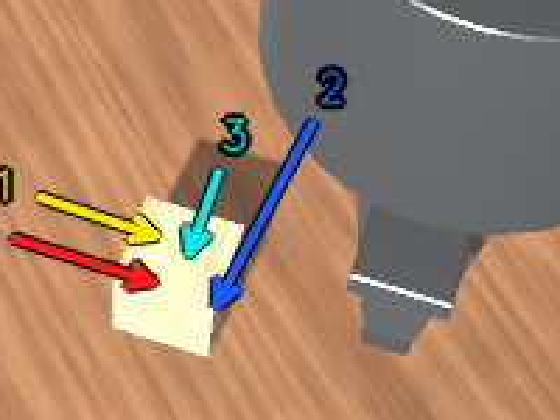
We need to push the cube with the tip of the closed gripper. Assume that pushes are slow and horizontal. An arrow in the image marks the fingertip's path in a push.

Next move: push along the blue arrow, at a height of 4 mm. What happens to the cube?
It slides, and turns clockwise by about 55° (seen from above).
